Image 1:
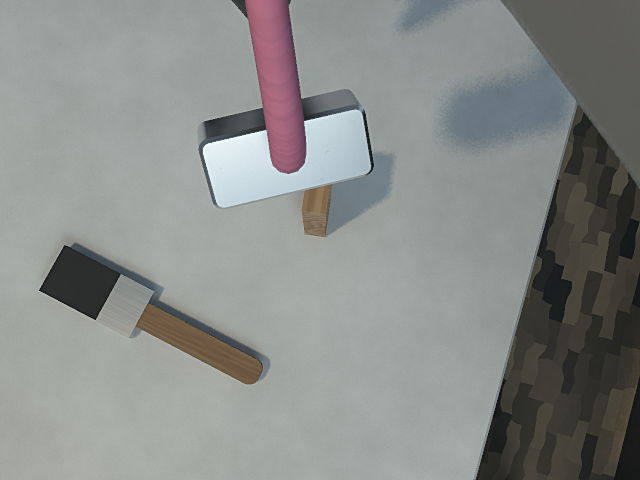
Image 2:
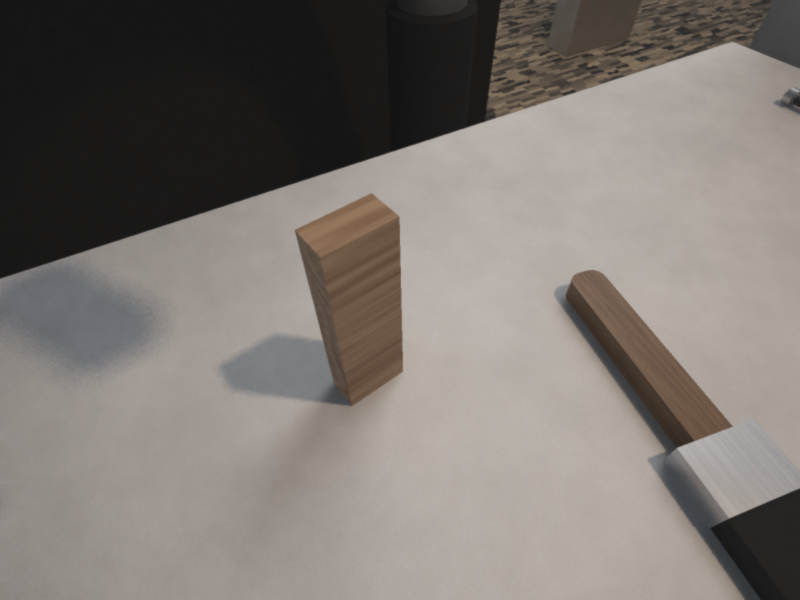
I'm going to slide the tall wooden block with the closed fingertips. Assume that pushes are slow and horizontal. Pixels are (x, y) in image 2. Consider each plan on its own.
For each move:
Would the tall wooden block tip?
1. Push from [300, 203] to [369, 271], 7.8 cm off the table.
Yes.
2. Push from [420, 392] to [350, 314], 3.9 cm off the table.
Yes.
